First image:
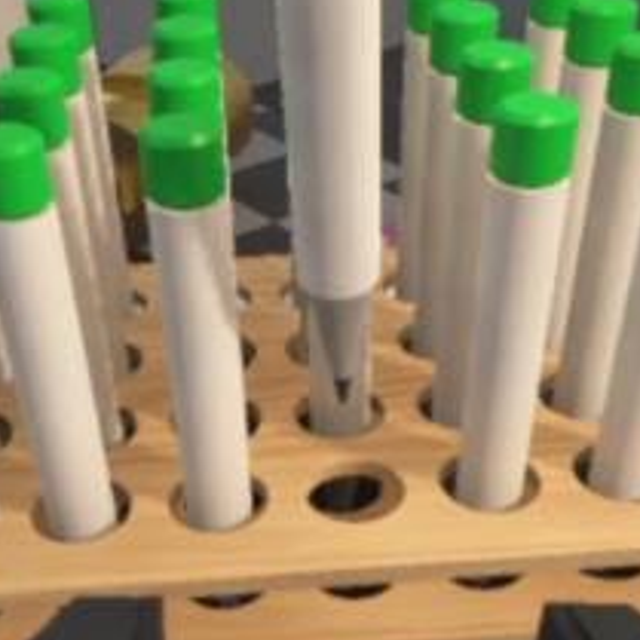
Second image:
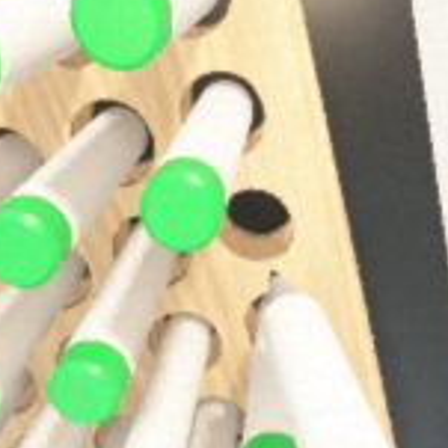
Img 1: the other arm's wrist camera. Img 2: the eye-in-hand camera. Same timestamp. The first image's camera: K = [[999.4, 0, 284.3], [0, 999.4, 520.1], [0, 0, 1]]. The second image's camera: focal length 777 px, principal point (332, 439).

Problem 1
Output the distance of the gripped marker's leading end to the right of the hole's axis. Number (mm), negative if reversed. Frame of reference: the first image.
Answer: -2.1
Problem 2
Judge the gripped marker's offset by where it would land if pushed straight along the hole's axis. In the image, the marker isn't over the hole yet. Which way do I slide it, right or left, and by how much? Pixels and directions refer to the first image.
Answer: Right, 2.1 mm
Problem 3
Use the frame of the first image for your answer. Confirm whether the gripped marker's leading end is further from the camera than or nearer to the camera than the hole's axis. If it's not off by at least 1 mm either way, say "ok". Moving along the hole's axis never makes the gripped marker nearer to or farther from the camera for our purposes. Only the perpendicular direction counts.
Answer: nearer
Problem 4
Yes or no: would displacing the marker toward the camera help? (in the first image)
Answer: No
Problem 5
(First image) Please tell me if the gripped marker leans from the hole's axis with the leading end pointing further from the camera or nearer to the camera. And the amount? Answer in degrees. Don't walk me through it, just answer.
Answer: further, 10 degrees
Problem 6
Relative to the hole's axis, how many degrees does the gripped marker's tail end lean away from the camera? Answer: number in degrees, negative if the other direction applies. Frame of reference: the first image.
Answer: -10
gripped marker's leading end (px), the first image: (342, 400)
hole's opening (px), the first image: (354, 488)
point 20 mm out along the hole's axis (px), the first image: (355, 397)
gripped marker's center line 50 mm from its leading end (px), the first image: (332, 115)
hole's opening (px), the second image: (254, 229)
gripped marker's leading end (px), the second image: (272, 272)
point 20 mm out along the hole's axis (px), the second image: (248, 260)
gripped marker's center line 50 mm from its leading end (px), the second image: (319, 391)
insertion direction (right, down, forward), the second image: [-0.03, -0.55, 0.83]
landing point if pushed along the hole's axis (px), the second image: (276, 235)
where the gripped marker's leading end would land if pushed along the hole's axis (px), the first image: (342, 505)
